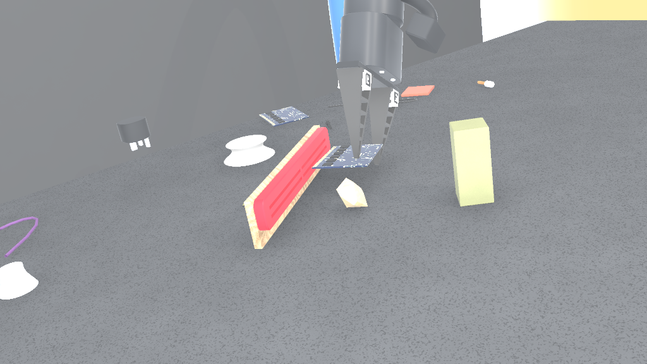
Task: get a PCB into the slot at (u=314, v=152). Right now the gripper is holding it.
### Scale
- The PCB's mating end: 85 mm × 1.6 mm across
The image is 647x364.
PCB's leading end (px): [323, 156]
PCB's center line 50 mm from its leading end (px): [370, 154]
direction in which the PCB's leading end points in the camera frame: [-0.96, 0.03, 0.29]
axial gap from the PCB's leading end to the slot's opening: 10 mm
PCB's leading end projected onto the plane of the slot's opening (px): [314, 157]
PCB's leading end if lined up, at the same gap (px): [323, 152]

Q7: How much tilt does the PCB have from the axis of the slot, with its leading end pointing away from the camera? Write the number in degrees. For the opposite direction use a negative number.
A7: -1

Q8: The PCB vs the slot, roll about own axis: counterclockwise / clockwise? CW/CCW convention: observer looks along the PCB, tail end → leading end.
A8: clockwise

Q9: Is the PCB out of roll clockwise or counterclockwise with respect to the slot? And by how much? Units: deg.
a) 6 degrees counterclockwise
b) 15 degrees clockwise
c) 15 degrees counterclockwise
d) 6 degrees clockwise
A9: d

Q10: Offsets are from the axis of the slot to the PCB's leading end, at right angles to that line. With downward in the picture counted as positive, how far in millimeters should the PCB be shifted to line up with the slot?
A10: -5 mm

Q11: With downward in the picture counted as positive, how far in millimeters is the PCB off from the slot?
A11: +5 mm

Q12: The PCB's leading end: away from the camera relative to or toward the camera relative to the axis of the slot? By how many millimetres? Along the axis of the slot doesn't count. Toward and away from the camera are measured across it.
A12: Hard to tell from this view: probably between 13 mm toward and 1 mm away. A closer look or another angle would help.

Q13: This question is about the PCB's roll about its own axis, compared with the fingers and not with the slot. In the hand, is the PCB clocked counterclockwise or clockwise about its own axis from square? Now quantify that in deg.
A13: counterclockwise, 23 degrees
